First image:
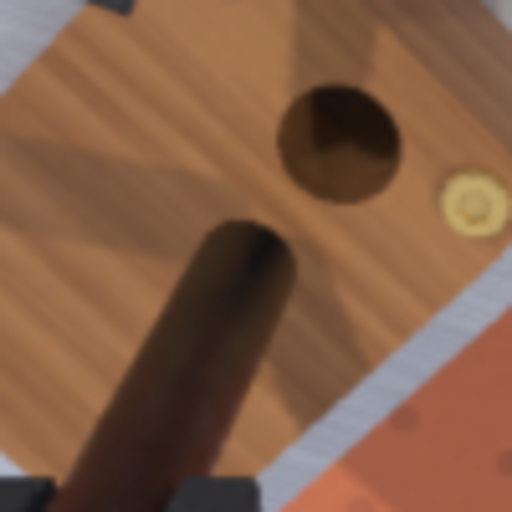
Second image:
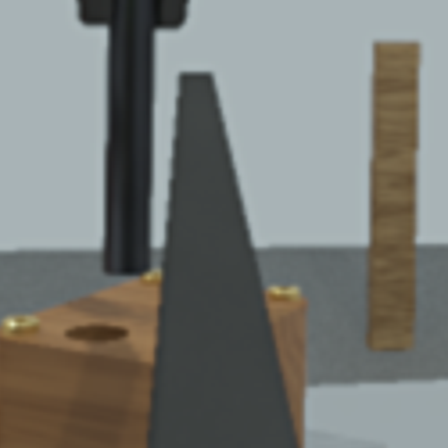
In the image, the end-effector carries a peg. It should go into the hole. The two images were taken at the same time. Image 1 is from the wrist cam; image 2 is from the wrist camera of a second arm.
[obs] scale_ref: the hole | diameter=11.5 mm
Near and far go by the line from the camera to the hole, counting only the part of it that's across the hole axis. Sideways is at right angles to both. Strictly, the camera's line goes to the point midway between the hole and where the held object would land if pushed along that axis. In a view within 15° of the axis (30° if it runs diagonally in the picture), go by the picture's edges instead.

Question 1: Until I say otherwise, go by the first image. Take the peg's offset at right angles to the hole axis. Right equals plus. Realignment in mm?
2.7 mm
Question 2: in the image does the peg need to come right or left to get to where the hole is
right
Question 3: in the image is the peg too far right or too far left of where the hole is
too far left
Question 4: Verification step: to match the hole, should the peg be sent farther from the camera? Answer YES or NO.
NO
